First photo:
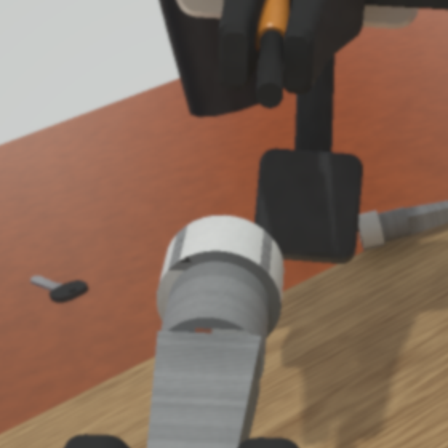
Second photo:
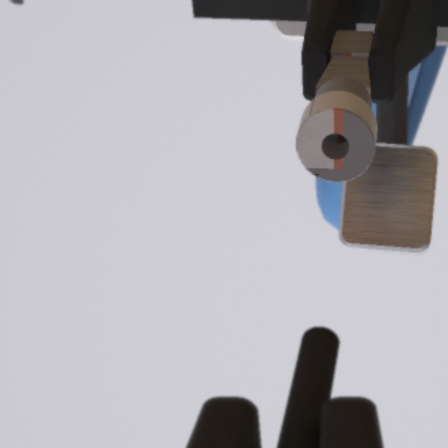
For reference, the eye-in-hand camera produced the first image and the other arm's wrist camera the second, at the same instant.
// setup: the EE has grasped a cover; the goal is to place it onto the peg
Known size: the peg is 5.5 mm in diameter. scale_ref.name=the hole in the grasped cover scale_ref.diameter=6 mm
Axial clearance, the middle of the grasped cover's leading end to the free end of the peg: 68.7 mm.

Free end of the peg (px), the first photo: [269, 95]
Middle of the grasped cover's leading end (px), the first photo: [224, 266]
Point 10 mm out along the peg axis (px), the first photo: [268, 115]
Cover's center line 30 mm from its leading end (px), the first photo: [203, 399]
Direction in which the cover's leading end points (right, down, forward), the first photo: [0.05, -0.58, 0.81]
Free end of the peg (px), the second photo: [320, 341]
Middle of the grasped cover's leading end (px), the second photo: [335, 146]
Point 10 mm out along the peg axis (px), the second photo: [328, 301]
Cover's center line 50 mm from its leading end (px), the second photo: [350, 65]
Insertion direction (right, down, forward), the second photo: [-0.10, 0.60, -0.80]
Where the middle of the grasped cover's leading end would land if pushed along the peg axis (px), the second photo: [283, 348]
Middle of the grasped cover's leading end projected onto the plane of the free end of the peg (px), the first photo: [243, 86]
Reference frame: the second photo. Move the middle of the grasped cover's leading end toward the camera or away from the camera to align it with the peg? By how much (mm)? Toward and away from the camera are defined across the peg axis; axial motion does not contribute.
Toward, 2.8 mm
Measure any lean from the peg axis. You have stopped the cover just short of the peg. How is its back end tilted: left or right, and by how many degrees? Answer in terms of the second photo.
Left, 2°
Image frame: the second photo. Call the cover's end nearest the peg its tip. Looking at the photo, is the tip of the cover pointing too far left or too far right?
It's pointing too far right.
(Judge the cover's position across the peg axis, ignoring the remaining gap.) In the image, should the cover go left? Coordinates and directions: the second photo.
No
